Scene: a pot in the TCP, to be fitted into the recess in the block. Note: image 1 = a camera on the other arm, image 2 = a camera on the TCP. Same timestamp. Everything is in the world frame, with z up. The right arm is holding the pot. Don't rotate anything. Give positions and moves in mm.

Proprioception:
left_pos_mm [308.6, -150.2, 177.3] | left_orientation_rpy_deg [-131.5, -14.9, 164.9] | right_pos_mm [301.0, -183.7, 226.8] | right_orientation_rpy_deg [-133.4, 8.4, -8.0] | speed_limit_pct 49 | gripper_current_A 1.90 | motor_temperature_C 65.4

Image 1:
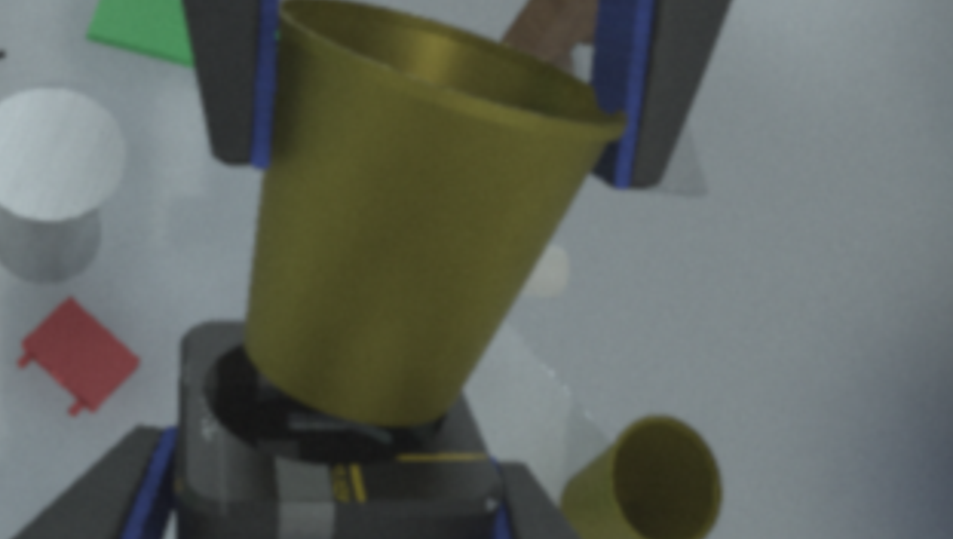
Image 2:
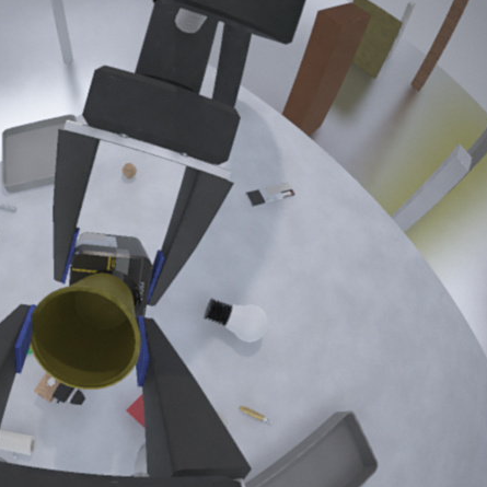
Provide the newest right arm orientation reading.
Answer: [-133.4, 8.4, -8.0]
